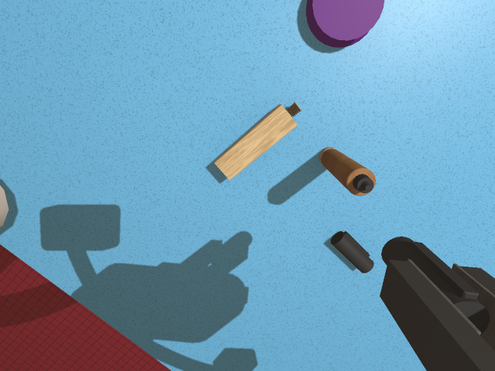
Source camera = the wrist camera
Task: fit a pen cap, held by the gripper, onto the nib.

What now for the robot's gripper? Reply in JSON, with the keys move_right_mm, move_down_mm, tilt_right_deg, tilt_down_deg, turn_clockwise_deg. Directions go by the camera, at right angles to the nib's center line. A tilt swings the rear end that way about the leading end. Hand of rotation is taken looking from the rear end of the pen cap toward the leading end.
{"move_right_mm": 0.0, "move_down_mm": -18.0, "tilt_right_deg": 0, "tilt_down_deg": -1, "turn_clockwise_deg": 0}
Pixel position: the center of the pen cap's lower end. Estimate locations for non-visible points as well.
[398, 252]
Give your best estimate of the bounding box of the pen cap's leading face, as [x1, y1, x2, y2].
[381, 236, 416, 267]
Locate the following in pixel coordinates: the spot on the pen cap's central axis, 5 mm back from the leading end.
[404, 257]
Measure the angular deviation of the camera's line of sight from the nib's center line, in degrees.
26°
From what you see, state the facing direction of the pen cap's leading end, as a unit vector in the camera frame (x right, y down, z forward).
[0.03, -0.29, 0.96]
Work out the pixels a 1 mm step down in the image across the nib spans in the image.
1.6
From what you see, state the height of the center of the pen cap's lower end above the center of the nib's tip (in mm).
45 mm
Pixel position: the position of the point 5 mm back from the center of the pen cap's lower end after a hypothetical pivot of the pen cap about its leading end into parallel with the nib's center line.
[404, 257]
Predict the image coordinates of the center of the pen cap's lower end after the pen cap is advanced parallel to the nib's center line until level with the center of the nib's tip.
[365, 215]
